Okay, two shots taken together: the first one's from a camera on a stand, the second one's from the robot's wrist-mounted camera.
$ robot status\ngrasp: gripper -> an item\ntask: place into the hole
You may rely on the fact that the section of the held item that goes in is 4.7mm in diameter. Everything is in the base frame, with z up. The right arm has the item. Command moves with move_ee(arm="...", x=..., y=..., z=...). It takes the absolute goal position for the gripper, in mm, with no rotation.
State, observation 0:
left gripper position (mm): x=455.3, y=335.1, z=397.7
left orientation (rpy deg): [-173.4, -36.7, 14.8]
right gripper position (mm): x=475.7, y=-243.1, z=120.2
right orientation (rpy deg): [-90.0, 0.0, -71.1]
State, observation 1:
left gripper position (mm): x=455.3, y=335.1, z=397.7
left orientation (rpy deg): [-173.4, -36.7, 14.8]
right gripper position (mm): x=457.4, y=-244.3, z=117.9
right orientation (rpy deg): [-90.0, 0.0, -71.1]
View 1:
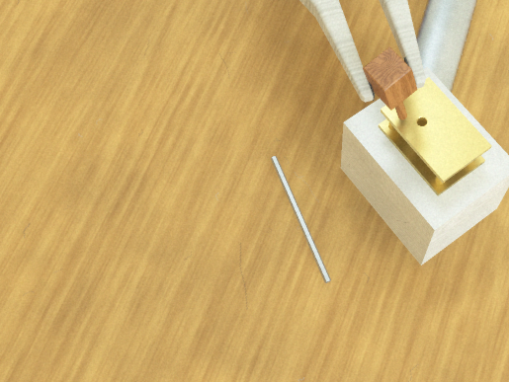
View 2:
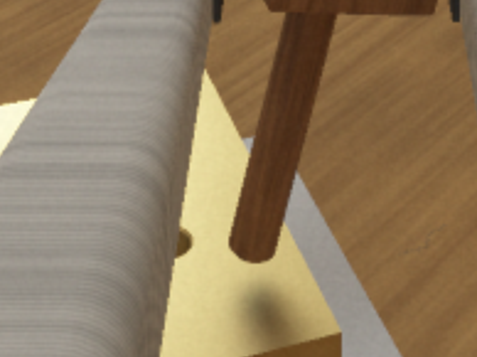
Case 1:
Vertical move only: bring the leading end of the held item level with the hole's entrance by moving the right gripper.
move_ee(arm="right", x=457.4, y=-244.3, z=115.4)

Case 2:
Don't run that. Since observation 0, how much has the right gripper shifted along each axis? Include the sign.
x=-18.3, y=-1.2, z=-2.3

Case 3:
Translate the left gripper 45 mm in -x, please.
move_ee(arm="left", x=410.3, y=335.1, z=397.7)
